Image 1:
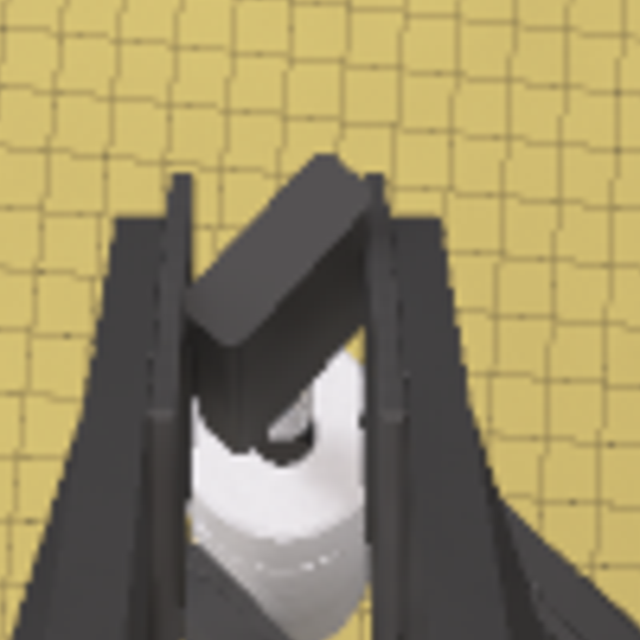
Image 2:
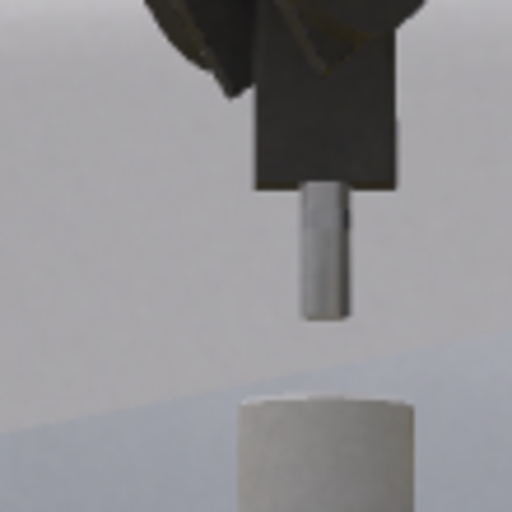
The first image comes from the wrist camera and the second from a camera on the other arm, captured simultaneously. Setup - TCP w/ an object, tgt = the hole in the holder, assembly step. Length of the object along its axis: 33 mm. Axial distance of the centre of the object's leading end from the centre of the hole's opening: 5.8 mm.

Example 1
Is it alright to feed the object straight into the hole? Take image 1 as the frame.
Yes. It's lined up and straight, so guide it straight in.
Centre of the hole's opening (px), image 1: (283, 431)
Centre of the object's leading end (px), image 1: (281, 408)
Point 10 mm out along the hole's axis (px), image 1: (282, 391)
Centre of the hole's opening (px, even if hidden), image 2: (325, 401)
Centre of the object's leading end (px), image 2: (325, 317)
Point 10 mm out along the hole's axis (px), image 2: (325, 257)
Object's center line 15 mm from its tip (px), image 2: (324, 106)
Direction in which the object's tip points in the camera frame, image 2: [0.00, 0.98, -0.20]
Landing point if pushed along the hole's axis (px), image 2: (325, 401)
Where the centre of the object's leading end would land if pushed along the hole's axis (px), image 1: (281, 430)
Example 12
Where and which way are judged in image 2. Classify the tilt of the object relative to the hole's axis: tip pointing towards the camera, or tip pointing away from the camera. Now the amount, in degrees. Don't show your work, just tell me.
Towards, 0.2°
